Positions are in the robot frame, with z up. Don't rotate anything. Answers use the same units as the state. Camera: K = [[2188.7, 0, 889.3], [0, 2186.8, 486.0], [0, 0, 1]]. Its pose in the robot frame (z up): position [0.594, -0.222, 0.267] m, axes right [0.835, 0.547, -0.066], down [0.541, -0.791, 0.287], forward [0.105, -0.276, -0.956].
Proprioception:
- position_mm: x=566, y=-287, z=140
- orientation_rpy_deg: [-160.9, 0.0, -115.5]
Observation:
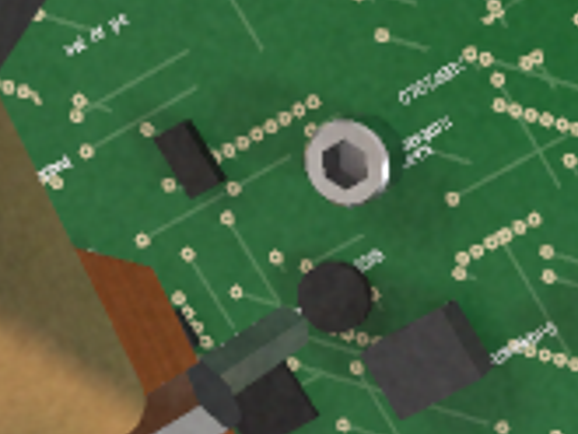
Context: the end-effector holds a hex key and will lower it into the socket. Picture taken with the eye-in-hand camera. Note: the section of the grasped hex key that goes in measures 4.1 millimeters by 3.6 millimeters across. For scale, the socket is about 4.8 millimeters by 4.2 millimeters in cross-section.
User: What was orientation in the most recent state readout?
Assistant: [-160.9, 0.0, -115.5]
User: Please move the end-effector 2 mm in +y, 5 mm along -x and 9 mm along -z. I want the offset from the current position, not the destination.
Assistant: x=-5, y=2, z=-9
